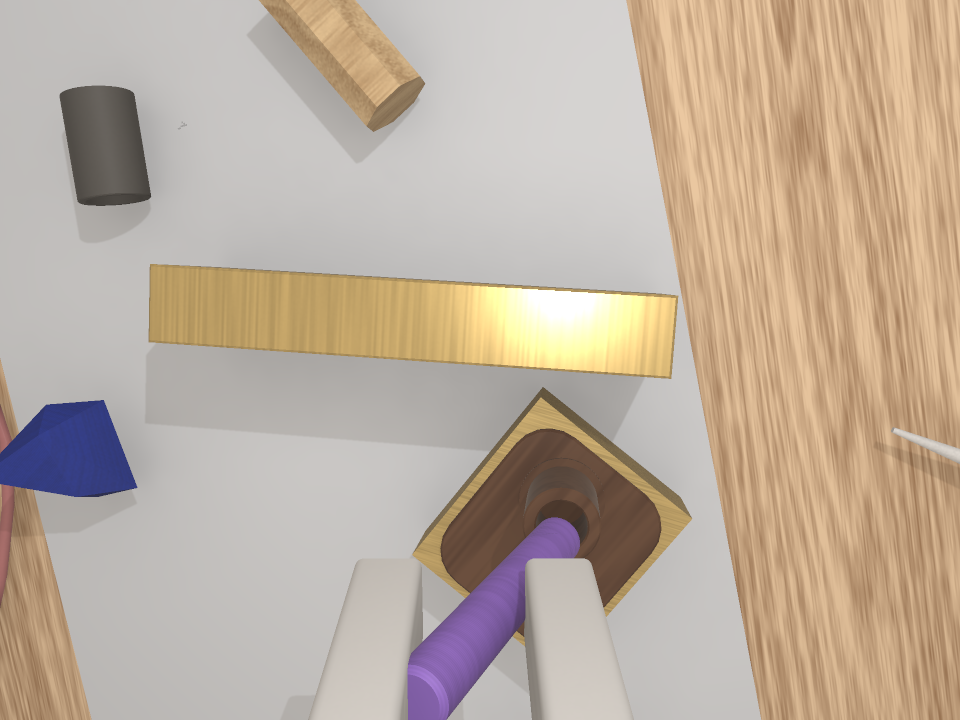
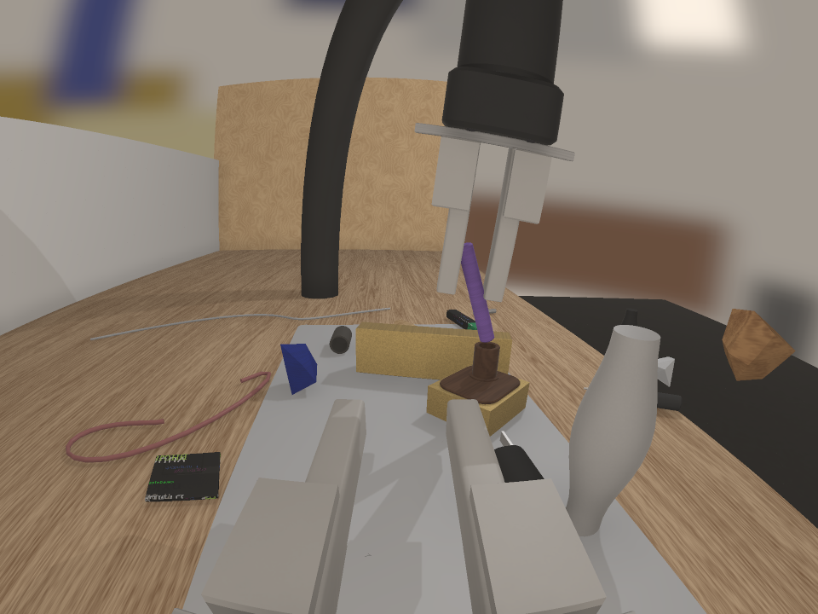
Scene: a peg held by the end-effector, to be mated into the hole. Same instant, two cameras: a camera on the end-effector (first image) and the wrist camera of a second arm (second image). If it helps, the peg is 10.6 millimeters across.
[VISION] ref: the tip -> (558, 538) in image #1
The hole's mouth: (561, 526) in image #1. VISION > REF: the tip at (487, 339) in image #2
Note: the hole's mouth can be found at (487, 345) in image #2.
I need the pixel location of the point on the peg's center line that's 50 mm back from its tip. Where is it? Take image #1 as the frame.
(466, 642)

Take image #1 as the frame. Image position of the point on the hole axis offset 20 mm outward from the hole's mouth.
(561, 556)

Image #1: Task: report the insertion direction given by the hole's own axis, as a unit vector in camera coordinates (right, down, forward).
[0.11, -0.10, 0.99]

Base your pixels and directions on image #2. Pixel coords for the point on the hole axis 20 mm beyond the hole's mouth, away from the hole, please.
(490, 318)

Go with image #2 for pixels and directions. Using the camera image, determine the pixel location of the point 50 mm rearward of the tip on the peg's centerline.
(471, 271)

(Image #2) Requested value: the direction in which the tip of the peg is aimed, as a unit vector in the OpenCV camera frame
[0.27, 0.92, 0.28]

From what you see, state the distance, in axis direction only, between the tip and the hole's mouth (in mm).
4.7 mm

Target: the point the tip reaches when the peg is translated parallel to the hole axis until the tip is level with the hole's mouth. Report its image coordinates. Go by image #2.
(486, 346)

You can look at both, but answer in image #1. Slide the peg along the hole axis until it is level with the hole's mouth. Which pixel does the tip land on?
(558, 532)

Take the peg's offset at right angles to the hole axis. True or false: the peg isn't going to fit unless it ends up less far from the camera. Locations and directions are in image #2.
False

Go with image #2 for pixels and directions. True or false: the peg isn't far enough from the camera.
True

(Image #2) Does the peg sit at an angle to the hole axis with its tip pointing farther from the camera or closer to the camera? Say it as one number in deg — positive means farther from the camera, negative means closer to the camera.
6.3

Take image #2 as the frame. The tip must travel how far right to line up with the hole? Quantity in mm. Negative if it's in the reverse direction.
0.4

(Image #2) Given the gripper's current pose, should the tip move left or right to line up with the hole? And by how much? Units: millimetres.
right, 0.4 mm

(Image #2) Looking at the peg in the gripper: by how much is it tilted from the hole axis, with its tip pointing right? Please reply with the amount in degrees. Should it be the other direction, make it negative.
16.9

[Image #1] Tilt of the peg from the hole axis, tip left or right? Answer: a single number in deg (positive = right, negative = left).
17.6
